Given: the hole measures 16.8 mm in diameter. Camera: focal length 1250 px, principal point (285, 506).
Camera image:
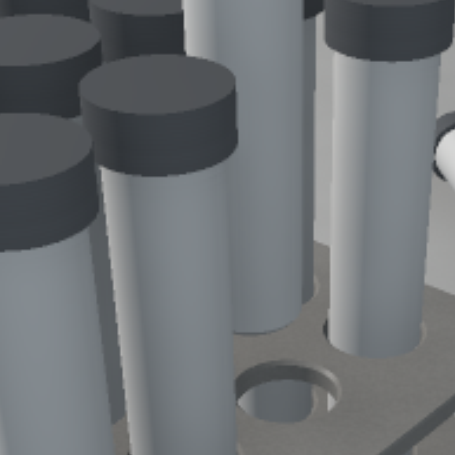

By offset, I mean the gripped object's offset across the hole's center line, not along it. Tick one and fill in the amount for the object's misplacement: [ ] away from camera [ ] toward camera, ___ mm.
Away from camera, 1.9 mm
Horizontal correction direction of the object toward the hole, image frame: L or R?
R
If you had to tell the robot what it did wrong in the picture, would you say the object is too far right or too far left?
I'd say it's too far left.
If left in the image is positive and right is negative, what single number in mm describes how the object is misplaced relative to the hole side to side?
+5.4 mm
